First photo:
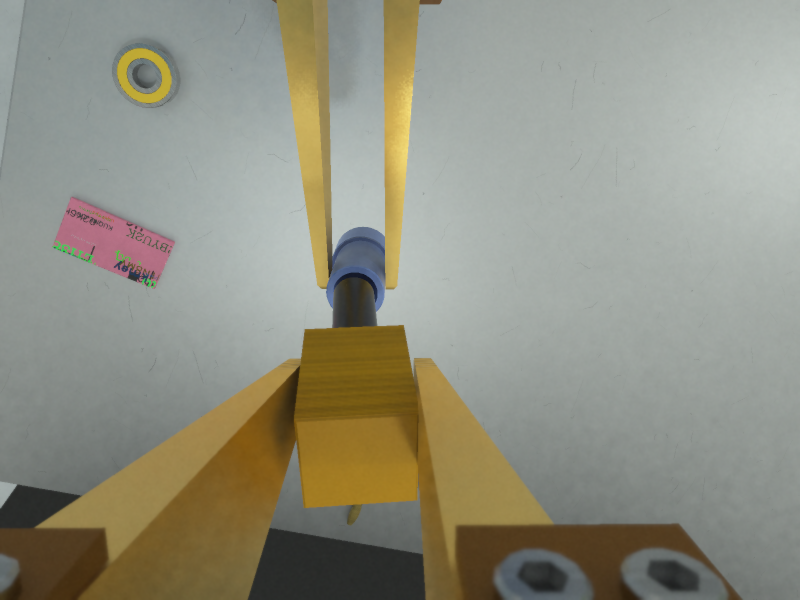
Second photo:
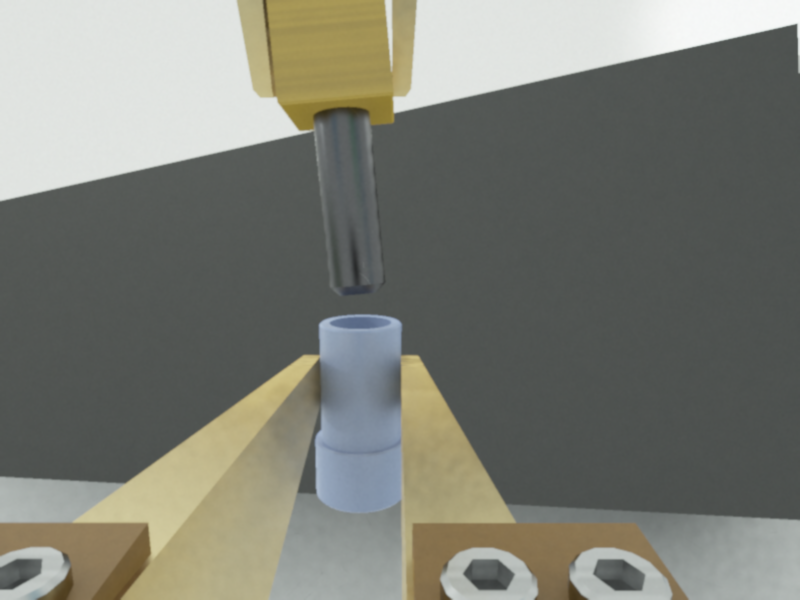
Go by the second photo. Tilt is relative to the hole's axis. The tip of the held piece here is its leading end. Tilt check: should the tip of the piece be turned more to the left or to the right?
left

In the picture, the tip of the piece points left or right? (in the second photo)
right

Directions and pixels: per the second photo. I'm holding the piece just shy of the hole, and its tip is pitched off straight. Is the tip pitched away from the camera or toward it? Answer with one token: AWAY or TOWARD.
TOWARD

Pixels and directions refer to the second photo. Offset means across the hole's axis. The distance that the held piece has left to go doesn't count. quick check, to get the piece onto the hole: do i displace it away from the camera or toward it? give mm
away from the camera, 3.2 mm
